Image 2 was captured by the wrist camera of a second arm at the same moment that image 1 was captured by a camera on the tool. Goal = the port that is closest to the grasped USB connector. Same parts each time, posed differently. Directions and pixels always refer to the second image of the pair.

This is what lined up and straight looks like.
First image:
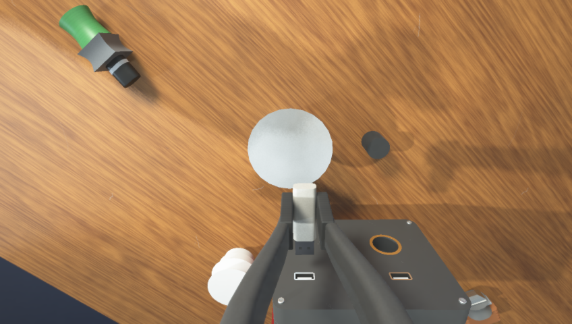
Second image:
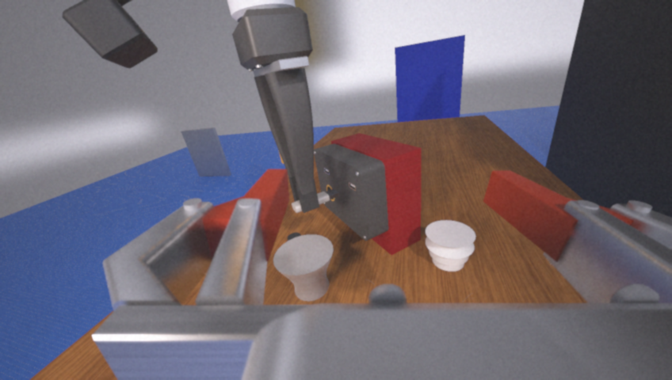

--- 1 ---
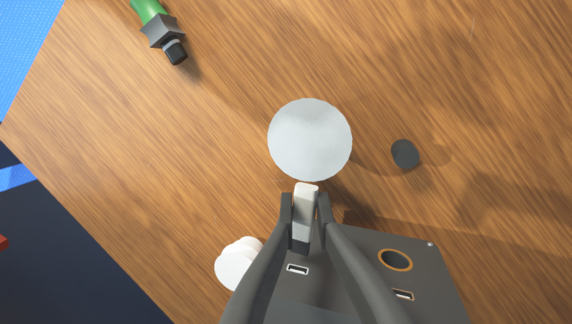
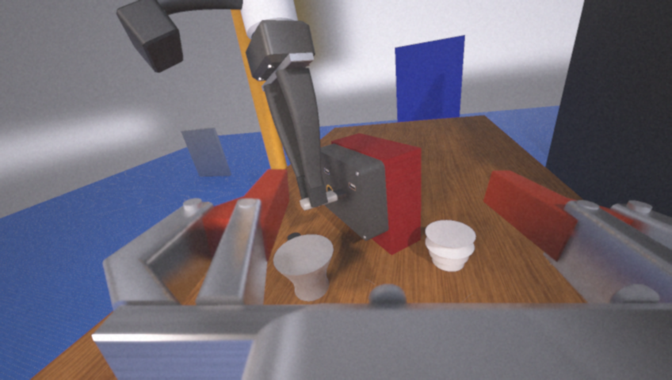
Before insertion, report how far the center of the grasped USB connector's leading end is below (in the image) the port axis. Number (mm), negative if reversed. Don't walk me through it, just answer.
3.1

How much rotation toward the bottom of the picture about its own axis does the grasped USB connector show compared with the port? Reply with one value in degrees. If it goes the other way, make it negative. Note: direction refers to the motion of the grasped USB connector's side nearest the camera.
5

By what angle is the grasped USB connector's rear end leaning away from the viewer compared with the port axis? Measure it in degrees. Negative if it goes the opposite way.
-1

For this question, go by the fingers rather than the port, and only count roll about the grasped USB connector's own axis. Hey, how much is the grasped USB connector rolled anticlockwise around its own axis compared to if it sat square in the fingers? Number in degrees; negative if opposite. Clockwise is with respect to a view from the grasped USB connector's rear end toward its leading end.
-18
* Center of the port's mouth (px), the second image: (352, 186)
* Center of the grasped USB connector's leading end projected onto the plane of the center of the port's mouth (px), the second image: (352, 189)

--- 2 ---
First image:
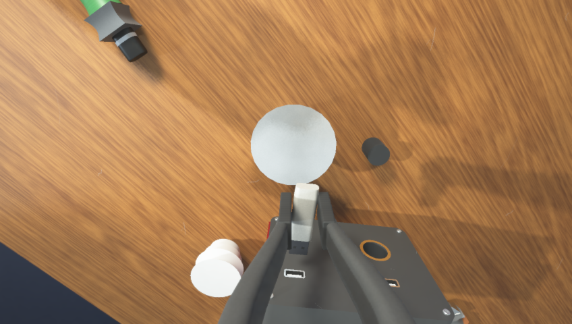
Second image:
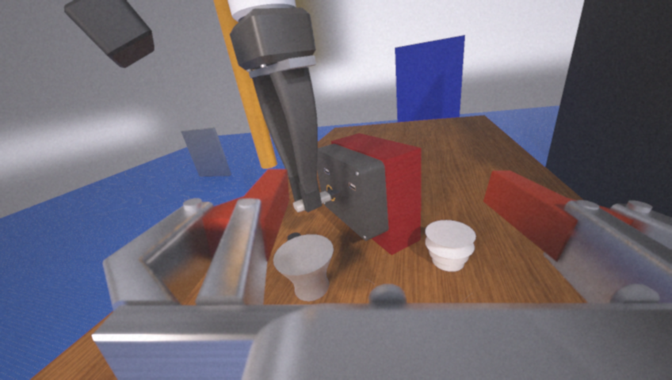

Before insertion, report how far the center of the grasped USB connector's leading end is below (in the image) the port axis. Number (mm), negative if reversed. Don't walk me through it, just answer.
0.1

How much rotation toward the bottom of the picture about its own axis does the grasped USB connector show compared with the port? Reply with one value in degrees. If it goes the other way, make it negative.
0

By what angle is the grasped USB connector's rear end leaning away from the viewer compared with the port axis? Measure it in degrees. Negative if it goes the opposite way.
0

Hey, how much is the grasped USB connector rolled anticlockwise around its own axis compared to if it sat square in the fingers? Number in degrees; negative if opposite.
0
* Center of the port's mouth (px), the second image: (352, 186)
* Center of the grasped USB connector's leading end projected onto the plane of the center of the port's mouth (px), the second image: (352, 186)

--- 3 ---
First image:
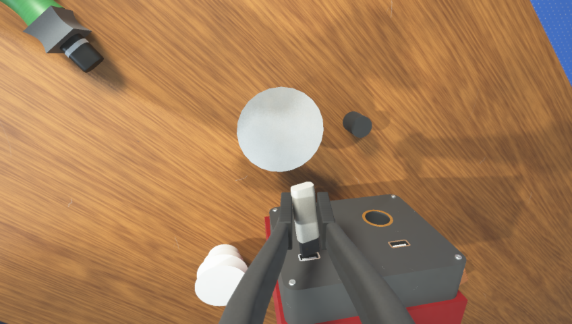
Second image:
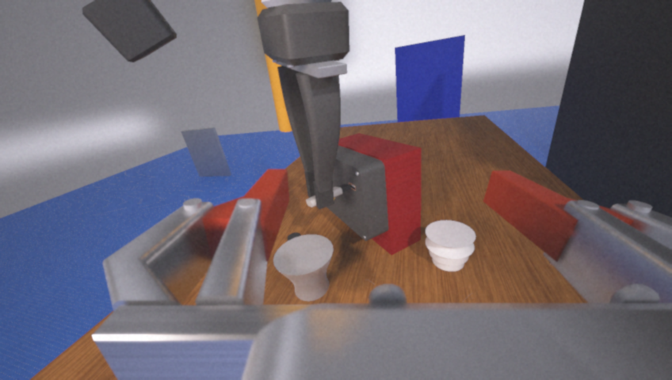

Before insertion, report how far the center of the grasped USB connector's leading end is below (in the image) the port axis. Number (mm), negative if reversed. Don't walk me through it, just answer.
-2.1

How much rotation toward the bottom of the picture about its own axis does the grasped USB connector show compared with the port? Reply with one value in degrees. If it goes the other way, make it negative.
-11

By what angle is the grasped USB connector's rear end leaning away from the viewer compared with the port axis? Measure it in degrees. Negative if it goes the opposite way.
-4

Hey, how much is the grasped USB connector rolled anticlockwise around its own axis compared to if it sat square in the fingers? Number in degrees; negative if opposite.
22
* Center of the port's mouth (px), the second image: (352, 186)
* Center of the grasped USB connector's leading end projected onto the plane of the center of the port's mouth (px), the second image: (352, 184)
